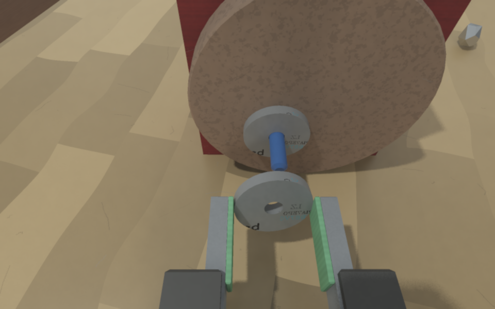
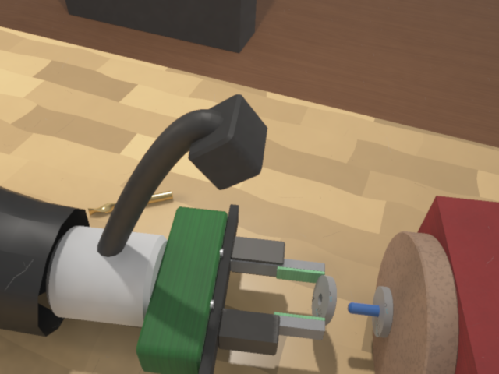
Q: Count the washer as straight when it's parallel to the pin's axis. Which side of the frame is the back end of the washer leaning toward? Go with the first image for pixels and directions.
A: Right

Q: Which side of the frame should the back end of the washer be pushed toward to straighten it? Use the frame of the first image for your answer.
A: Left

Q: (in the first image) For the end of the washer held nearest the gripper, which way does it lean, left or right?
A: right

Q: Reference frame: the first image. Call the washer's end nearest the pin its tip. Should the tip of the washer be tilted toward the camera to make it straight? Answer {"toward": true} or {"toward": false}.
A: {"toward": true}

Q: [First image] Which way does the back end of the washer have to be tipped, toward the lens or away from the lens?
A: Away from the lens

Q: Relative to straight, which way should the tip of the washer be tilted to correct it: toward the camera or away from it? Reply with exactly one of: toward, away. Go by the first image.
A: toward

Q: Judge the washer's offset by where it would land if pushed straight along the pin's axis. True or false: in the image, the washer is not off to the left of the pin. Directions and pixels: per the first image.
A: False

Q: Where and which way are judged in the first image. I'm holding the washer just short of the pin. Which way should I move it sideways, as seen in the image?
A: Right.

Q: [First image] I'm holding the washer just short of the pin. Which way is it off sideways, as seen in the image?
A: Left.
